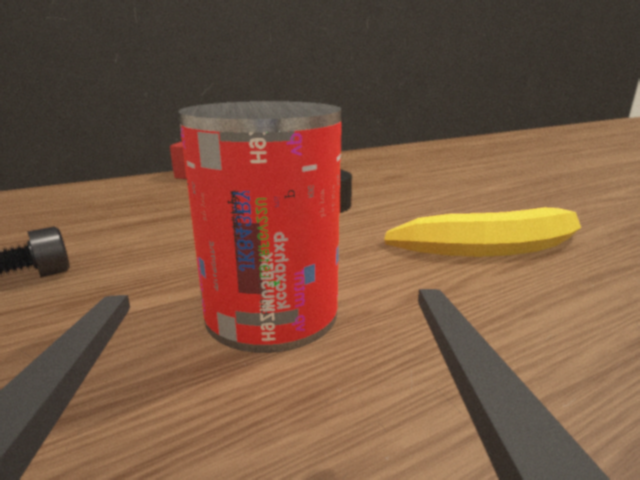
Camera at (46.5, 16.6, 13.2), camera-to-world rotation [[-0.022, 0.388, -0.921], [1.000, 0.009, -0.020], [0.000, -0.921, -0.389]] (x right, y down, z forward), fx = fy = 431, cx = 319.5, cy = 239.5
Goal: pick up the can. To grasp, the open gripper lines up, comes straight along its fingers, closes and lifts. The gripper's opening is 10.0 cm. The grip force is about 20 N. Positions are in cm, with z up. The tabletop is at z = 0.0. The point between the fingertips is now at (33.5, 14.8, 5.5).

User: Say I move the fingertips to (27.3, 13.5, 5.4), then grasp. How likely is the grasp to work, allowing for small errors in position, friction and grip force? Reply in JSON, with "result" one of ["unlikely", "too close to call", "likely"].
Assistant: {"result": "too close to call"}

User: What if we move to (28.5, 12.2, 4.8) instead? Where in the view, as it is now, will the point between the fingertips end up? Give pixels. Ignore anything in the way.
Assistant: (234, 255)

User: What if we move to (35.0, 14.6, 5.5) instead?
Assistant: (263, 321)
